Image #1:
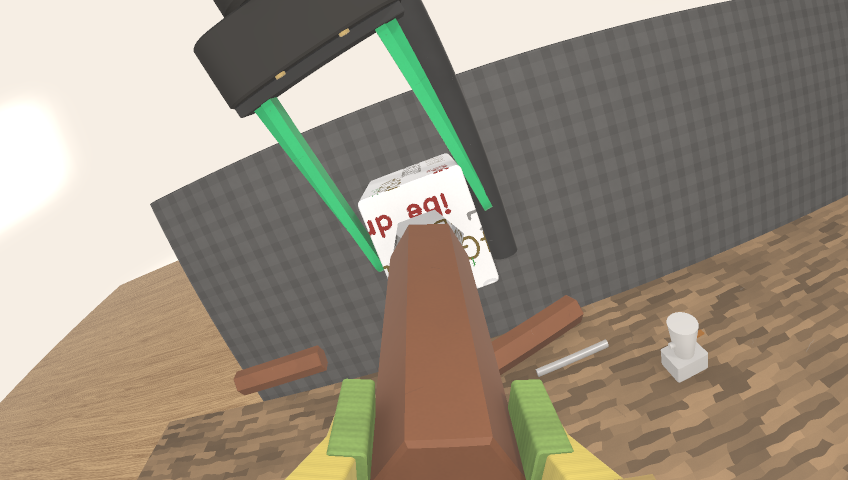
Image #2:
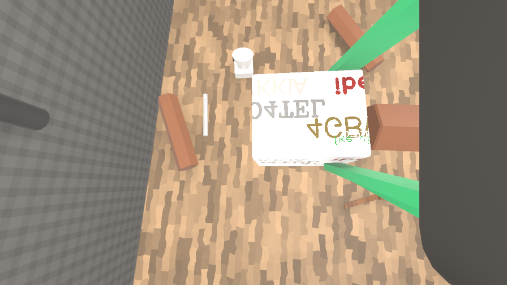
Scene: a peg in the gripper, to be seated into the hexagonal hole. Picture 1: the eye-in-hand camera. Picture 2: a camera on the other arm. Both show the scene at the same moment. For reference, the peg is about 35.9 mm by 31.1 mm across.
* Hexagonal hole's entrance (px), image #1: (427, 246)
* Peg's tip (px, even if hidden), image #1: (429, 254)
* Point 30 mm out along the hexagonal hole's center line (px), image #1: (430, 266)
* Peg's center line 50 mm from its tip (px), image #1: (433, 307)
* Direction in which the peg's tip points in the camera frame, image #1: [-0.02, -0.36, 0.93]
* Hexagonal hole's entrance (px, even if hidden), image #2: (348, 128)
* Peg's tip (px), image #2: (366, 127)
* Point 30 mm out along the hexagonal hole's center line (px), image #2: (392, 126)
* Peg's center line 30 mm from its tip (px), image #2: (409, 129)
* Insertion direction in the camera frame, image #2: [-1.00, 0.02, 0.09]
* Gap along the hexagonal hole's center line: 12.9 mm
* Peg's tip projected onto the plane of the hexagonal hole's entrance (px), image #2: (348, 128)
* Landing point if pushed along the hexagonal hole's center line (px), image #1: (427, 247)
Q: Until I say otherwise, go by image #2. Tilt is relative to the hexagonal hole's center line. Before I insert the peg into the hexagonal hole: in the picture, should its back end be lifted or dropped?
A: Lifted
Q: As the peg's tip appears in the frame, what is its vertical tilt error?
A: Tip tilted up
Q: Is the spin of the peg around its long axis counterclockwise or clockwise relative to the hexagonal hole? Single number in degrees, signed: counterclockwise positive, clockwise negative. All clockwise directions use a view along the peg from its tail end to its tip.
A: -19
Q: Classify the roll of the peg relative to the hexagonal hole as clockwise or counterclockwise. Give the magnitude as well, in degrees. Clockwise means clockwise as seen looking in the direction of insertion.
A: Clockwise, 19 degrees
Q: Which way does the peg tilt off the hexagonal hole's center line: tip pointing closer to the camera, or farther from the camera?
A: Closer
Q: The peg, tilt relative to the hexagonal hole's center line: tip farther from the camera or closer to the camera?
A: Closer
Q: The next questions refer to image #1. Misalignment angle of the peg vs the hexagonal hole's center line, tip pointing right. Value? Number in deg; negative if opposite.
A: 1
